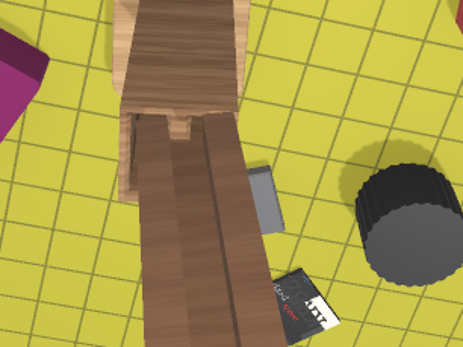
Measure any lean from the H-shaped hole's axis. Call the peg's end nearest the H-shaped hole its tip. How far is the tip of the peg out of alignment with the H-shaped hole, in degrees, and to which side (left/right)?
7 degrees, left

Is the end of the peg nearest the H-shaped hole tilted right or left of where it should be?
left

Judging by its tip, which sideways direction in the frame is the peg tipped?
Left

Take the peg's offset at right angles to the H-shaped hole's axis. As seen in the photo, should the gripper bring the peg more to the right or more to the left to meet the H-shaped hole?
It should bring it more to the left.

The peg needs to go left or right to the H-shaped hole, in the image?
Left

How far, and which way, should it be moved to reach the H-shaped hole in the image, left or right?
1.9 mm left

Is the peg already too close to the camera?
Yes

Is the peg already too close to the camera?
Yes

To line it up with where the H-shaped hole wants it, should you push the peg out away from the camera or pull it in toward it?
Push out

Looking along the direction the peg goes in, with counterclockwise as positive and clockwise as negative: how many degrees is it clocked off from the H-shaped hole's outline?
5°

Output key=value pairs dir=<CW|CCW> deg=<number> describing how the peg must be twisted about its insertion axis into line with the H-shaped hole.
dir=CW deg=5
